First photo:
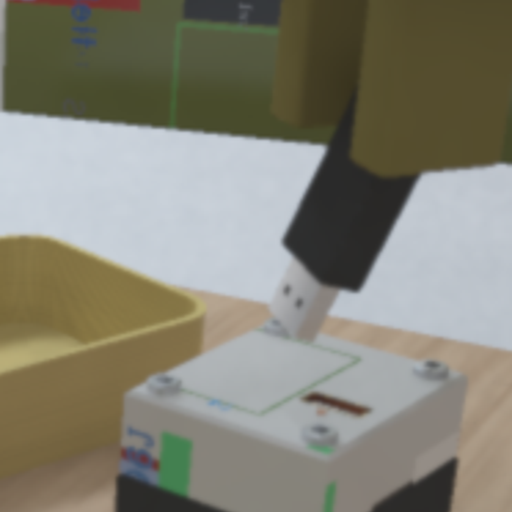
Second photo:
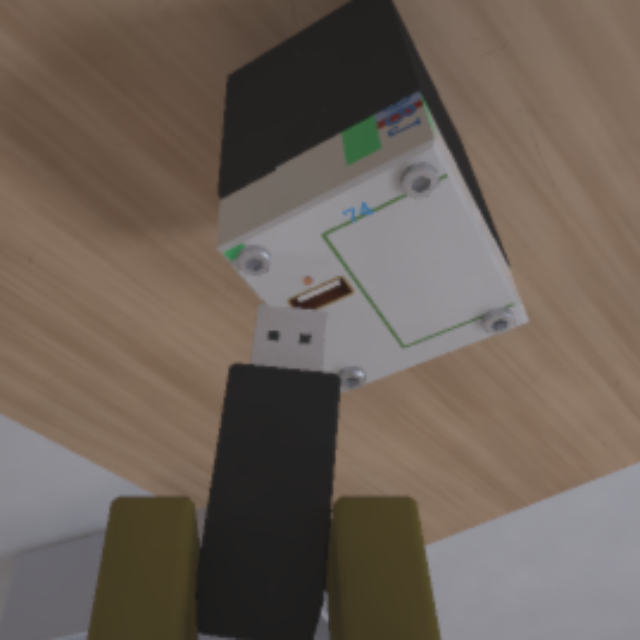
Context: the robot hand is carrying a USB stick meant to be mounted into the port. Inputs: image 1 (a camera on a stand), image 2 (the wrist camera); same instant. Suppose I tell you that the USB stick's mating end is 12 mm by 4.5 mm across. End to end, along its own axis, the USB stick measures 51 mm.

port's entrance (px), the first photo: x=335, y=404
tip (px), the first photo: x=289, y=325
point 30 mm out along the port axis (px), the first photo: x=353, y=258
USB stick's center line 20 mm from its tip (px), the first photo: x=338, y=229
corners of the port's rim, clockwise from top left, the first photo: x=300, y=399, x=314, y=391, x=371, y=409, x=358, y=417
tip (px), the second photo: x=292, y=313
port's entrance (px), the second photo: x=320, y=296
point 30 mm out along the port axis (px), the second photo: x=330, y=410
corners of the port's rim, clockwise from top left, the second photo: x=288, y=300, x=341, y=276, x=353, y=292, x=300, y=315
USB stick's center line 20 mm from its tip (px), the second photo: x=279, y=423
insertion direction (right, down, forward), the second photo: [0.00, -0.69, 0.72]
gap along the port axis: 20.7 mm
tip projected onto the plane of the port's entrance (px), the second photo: x=289, y=238
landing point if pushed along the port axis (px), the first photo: x=279, y=427
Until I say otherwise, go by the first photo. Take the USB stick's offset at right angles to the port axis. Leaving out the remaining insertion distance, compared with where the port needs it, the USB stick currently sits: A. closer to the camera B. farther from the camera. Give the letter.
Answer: A
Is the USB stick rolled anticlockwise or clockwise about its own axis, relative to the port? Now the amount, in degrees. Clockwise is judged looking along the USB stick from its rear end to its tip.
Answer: 32° clockwise
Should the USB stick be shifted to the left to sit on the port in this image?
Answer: No
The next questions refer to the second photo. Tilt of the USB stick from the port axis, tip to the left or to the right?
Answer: right
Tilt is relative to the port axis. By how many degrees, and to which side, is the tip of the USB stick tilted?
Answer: 9° to the right
